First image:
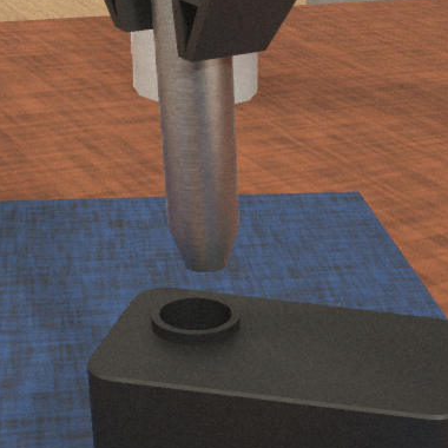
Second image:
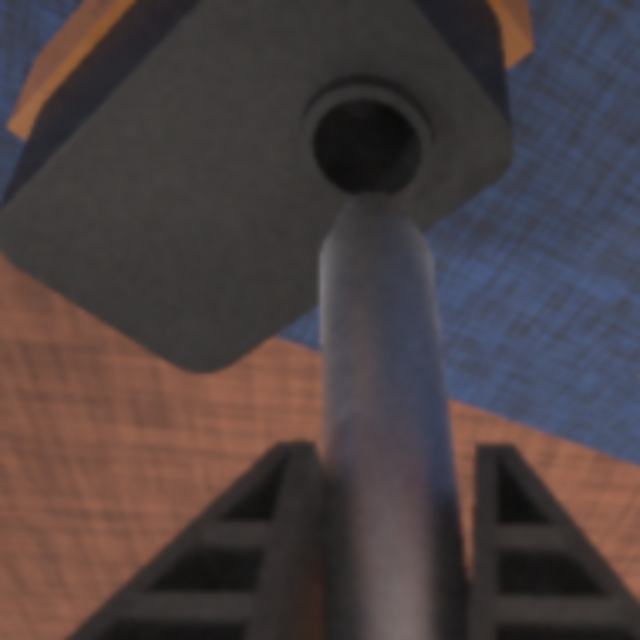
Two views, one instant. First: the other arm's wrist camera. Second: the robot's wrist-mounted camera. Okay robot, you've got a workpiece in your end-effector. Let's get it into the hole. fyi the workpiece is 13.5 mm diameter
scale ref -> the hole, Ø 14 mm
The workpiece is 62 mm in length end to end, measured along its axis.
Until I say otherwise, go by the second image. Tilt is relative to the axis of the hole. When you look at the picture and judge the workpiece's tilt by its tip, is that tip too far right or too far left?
The tip is too far left.

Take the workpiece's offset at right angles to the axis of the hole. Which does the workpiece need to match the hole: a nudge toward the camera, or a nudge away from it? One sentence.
It needs a nudge toward the camera.

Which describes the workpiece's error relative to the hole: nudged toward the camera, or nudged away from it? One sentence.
It's nudged away from the camera.

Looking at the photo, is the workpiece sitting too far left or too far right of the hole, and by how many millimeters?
Too far right, 1.2 mm

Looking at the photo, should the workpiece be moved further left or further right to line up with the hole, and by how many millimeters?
Further left, 1.2 mm
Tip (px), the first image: (206, 264)
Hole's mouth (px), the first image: (195, 313)
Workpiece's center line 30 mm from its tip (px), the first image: (197, 108)
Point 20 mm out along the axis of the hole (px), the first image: (193, 218)
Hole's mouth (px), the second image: (367, 151)
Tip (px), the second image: (374, 220)
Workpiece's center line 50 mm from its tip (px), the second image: (395, 561)
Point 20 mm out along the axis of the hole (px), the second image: (362, 255)
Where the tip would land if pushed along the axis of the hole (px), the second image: (375, 174)
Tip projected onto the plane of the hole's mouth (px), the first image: (206, 307)

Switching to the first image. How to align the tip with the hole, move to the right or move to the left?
Left

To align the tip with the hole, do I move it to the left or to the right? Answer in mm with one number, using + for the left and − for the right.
2.2

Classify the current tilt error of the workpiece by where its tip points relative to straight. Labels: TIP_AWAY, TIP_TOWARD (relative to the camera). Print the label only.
TIP_TOWARD
